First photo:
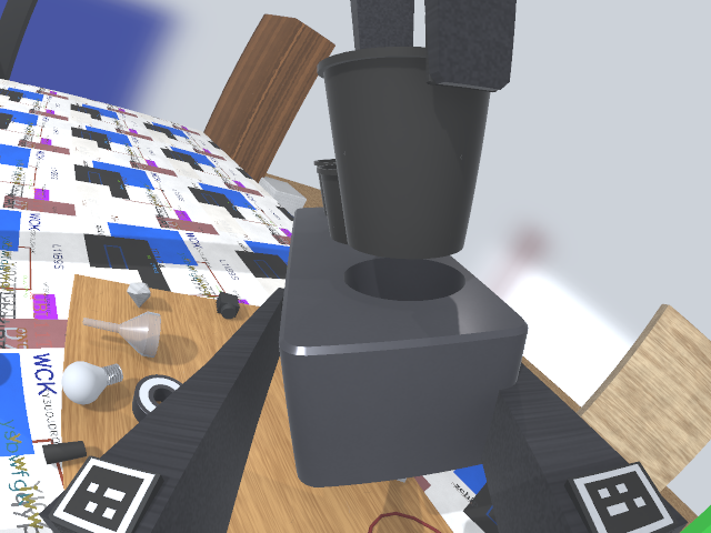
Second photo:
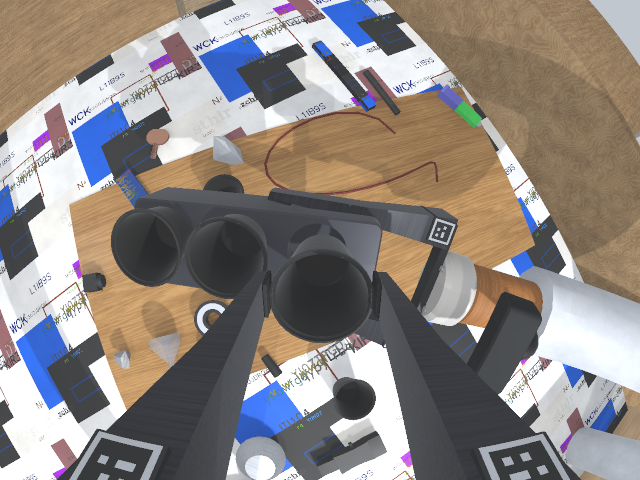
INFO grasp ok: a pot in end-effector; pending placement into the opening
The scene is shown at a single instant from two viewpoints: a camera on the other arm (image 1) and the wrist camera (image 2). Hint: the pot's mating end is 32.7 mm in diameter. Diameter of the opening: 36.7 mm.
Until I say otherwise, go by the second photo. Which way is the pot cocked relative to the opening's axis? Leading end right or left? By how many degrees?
0 deg

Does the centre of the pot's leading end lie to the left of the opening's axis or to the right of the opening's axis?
right

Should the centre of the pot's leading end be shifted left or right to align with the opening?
left

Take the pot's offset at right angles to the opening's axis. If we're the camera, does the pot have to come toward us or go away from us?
toward us
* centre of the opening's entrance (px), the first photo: [404, 275]
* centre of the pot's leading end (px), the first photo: [405, 241]
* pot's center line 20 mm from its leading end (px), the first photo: [407, 169]
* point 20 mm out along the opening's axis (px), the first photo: [406, 209]
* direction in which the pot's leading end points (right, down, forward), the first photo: [0.01, 0.94, 0.34]
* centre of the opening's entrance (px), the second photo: [317, 252]
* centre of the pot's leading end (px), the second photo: [322, 261]
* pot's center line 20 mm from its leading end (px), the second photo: [322, 275]
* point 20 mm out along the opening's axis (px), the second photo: [316, 264]
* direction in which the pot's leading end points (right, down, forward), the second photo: [0.01, -0.32, 0.95]
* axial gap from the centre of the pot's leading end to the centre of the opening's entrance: 11.6 mm
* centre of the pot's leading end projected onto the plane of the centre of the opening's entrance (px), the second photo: [322, 254]
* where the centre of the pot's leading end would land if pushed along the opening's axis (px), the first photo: [404, 279]

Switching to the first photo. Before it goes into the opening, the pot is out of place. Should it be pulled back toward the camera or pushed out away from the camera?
Pushed out

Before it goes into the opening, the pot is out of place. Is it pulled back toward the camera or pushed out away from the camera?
Pulled back
